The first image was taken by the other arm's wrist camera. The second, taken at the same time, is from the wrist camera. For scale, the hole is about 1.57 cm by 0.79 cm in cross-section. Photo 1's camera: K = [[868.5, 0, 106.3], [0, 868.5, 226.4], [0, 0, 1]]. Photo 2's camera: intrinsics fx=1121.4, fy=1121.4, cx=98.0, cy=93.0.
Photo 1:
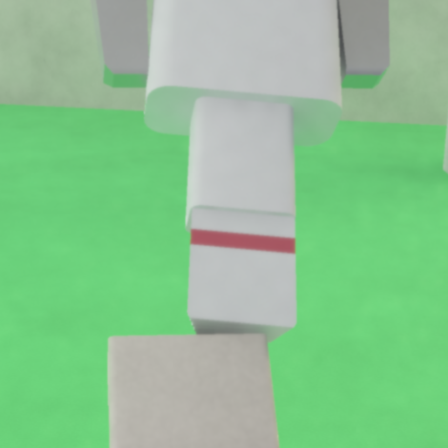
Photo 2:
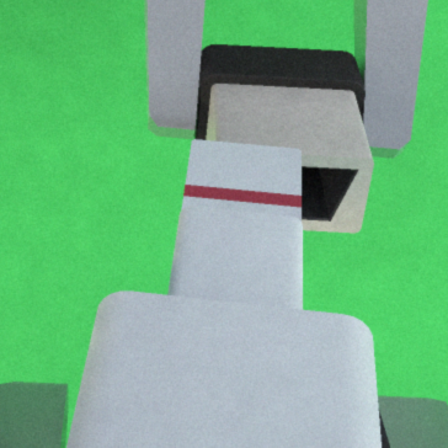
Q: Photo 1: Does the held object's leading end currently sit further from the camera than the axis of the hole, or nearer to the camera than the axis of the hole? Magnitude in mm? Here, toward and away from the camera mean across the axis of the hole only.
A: Nearer, 4 mm
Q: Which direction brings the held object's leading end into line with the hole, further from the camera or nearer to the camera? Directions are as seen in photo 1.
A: Further
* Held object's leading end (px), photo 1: (237, 331)
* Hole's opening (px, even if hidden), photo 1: (184, 351)
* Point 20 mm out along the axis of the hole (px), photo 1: (175, 216)
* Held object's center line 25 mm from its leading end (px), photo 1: (240, 162)
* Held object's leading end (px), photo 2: (244, 163)
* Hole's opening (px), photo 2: (290, 192)
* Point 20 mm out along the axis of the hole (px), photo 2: (307, 298)
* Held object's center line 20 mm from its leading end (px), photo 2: (236, 265)
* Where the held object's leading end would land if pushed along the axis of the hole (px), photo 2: (244, 159)
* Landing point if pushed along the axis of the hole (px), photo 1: (238, 337)
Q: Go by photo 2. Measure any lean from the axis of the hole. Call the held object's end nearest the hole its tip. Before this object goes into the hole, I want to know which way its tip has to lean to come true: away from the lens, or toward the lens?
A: Toward the lens
